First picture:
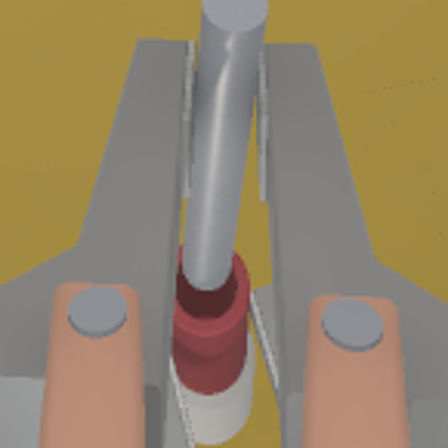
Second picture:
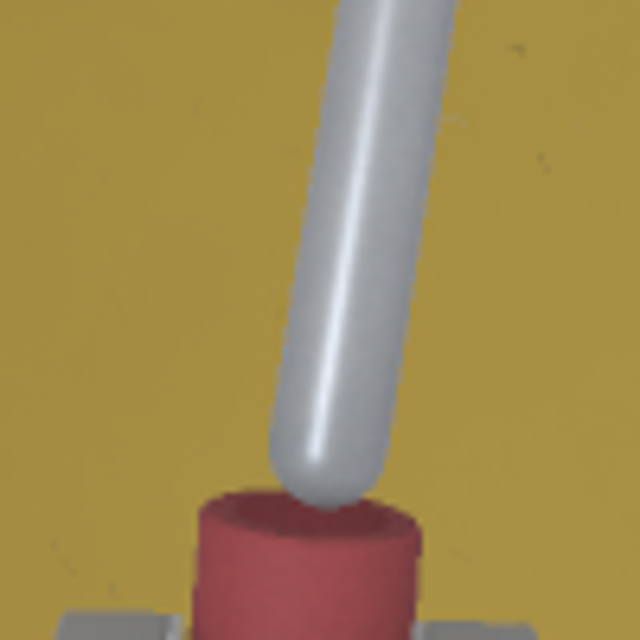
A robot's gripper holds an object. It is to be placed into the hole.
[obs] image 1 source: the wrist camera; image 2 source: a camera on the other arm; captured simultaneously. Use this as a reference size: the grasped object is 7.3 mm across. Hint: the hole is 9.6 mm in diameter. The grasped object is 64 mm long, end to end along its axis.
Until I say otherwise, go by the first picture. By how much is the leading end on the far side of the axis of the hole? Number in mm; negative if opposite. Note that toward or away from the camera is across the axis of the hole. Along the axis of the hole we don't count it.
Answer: 1.4
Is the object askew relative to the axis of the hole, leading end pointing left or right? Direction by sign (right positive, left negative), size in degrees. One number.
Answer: -3.6
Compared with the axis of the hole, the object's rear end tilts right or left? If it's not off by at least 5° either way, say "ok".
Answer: ok
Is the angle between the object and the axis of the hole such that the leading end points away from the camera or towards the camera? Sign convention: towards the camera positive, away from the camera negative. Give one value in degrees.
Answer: 4.6
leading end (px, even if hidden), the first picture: [205, 273]
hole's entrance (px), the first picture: [205, 284]
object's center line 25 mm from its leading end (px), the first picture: [214, 187]
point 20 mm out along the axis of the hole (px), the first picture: [203, 230]
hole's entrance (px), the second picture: [311, 514]
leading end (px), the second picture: [318, 505]
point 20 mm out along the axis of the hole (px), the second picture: [336, 180]
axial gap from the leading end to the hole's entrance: 0.2 mm
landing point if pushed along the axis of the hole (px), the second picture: [318, 509]
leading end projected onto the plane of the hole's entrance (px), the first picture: [205, 274]
